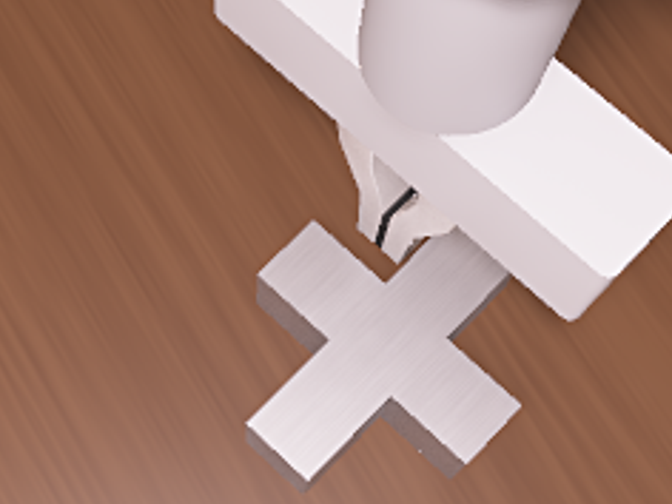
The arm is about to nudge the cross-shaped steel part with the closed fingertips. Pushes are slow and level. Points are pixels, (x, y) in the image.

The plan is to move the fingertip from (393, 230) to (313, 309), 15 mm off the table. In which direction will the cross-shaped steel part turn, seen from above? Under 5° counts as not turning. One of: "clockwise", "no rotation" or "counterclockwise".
counterclockwise
